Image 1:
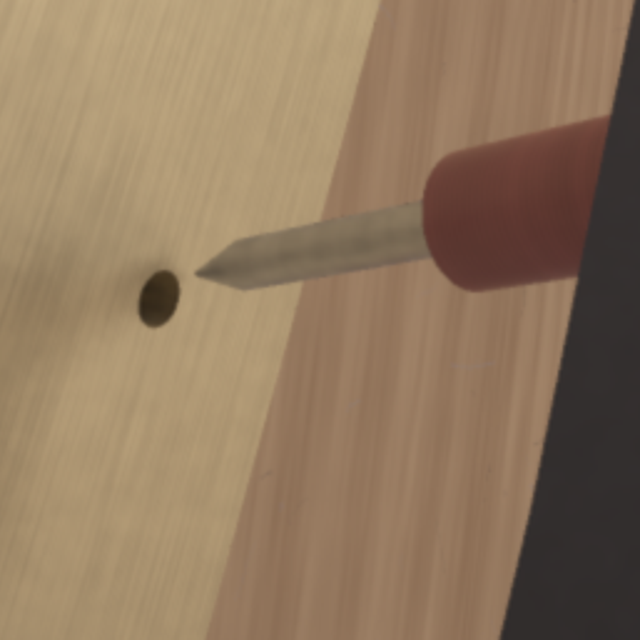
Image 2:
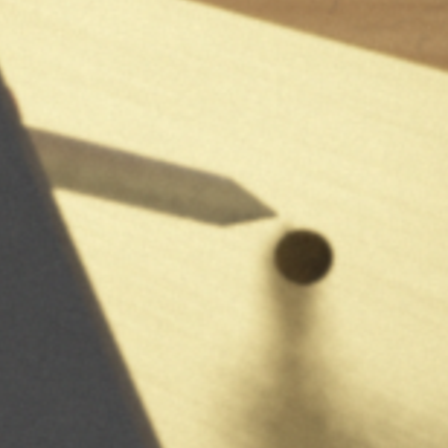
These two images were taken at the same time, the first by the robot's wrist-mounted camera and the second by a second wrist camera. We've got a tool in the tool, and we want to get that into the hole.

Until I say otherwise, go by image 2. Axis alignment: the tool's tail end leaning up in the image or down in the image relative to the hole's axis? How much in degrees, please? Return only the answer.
down, 3°

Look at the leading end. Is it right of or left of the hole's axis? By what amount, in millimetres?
left, 0.6 mm

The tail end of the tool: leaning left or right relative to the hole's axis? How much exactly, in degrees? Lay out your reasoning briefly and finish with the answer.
Leading end at [275, 214]
10 mm back along its center line: [169, 188]
If it were straight, that would be at [215, 162]
The difference has a component of 54.5 px left
At about 16.22 px/mm, that's 54.5 / 16.22 = 3.4 mm
Its tail end leans asin(3.4 / 10) = 20° that way, so its leading end points right
=> left, 20°

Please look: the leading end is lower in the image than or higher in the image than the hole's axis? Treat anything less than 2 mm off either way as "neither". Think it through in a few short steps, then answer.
Leading end at [275, 214], hole at [303, 256]
Gap along the axis ≈ 1.1 mm
Pushed straight in, it lands at [281, 220]
Its miss has a component of 40.8 px up in the image
Scale that way ≈ 15.01 px/mm
Offset = 40.8 / 15.01 = 2.7 mm
=> higher
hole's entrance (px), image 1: [159, 299]
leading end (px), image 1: [197, 273]
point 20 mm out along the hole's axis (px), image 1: [400, 357]
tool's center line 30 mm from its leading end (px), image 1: [521, 210]
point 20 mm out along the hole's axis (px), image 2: [176, 148]
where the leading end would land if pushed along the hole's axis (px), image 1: [185, 270]

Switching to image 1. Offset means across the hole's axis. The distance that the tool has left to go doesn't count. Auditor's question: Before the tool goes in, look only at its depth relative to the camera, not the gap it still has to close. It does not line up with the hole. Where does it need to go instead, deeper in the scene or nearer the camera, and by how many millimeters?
Nearer the camera, 1.7 mm

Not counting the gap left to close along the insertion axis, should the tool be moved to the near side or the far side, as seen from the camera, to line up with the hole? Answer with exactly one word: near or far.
near

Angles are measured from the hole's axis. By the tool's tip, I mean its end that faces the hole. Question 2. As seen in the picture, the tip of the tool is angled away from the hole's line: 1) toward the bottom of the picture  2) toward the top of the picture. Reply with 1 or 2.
1

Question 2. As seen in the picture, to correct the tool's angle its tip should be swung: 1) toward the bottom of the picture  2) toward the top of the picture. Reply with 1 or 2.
2
